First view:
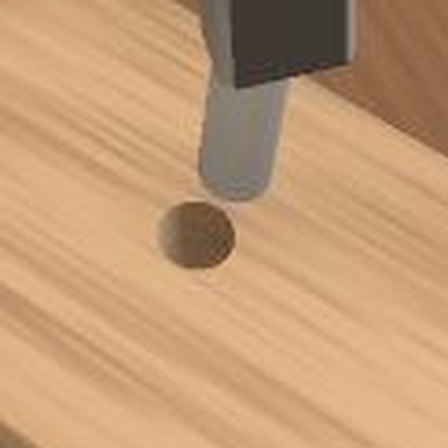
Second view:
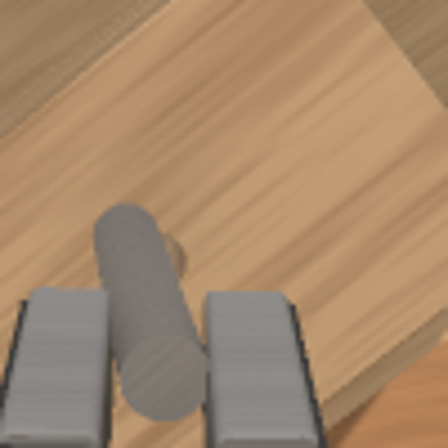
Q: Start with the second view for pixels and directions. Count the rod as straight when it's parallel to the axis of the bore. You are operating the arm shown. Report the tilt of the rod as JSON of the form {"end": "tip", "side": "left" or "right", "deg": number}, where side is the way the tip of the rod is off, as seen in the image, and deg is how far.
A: {"end": "tip", "side": "left", "deg": 3.6}
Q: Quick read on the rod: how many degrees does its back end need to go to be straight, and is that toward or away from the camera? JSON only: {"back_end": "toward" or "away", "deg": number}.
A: {"back_end": "away", "deg": 3.3}
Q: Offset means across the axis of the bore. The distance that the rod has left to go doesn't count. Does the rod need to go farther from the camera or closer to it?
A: Farther from the camera, by 7 mm.
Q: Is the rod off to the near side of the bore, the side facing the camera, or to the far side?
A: near
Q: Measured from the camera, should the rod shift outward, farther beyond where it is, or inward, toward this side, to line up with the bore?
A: Outward
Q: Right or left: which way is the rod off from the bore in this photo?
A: It's off to the left.
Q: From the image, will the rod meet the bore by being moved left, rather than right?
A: No
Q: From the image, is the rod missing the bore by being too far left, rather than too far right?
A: Yes
